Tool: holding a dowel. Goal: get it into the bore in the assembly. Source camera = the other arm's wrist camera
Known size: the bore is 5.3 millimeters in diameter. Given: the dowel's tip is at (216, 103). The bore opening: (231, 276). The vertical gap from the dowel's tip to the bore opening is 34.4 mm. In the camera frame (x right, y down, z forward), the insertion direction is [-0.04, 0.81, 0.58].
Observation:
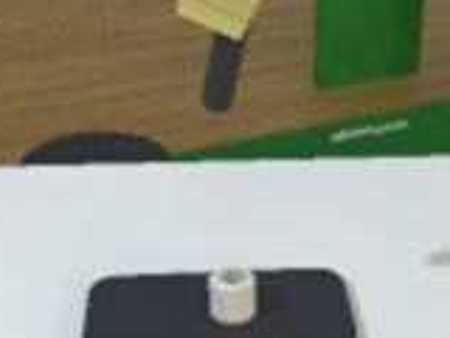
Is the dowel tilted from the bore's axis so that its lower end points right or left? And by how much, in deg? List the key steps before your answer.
Lower end at (216, 103)
10 mm back along its center line: (227, 47)
If it were straight, that would be at (213, 41)
The difference has a component of 14.1 px right
At about 6.56 px/mm, that's 14.1 / 6.56 = 2.1 mm
Its back end leans asin(2.1 / 10) = 12° that way, so its lower end points left
Answer: 12 degrees left
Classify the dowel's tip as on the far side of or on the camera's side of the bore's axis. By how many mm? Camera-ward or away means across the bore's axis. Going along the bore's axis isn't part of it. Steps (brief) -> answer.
Lower end at (216, 103), bore at (231, 276)
Gap along the axis ≈ 34.4 mm
Pushed straight in, it lands at (222, 285)
Its miss has a component of 8.7 px towards the camera
Scale that way ≈ 2.96 px/mm
Offset = 8.7 / 2.96 = 2.9 mm
Answer: 2.9 mm to the camera's side
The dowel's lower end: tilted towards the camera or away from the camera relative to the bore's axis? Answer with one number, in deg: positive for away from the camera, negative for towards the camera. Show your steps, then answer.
If it were straight, the dowel would be seen about 68° from end-on
It's seen about 59° from end-on
Its back end leans 68 - 59 = 9° towards the camera, so its lower end points away from the camera
Answer: 9
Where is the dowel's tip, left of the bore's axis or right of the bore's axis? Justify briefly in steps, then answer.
Lower end at (216, 103), bore at (231, 276)
Gap along the axis ≈ 34.4 mm
Pushed straight in, it lands at (222, 285)
Its miss has a component of 9.5 px left
Scale that way ≈ 5.54 px/mm
Offset = 9.5 / 5.54 = 1.7 mm
Answer: Left
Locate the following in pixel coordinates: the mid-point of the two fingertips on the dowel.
(217, 9)
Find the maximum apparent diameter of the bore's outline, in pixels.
29
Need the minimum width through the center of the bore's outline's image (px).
15
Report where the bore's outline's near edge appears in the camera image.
(232, 284)
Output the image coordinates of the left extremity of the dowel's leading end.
(200, 100)
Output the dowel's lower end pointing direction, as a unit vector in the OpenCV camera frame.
[-0.27, 0.70, 0.67]
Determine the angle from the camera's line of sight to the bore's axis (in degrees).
58
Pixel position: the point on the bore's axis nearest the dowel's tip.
(226, 96)
